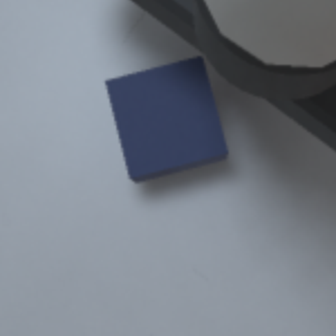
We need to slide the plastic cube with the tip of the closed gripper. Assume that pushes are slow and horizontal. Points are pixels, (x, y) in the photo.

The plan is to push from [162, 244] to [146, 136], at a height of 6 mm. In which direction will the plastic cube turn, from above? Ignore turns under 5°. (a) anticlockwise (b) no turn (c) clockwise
c
